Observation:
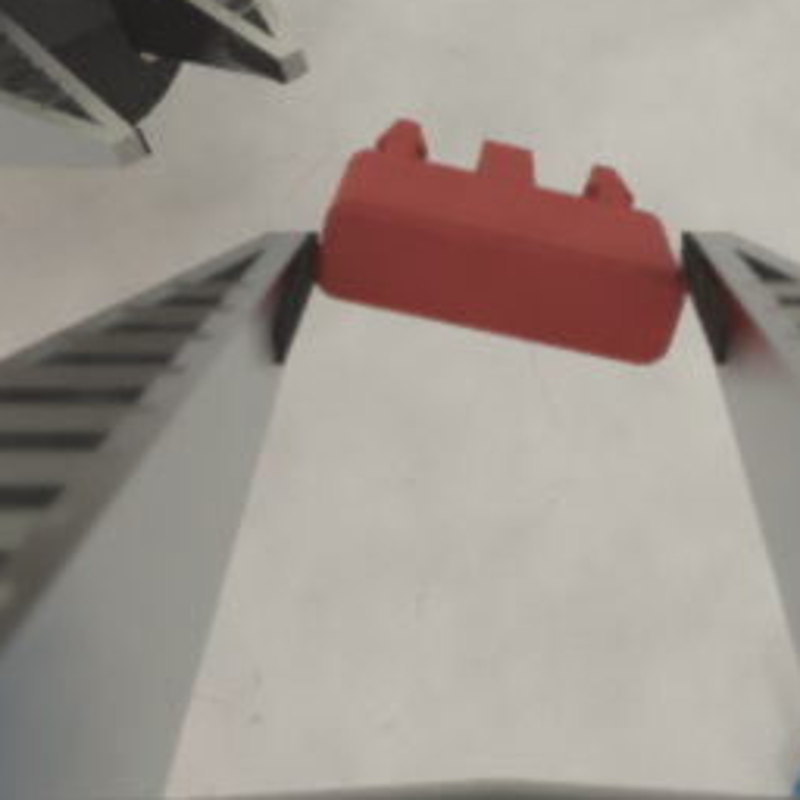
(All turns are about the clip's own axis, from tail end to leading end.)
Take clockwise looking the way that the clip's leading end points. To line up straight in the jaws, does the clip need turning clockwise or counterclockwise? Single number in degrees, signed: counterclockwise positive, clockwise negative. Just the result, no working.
14
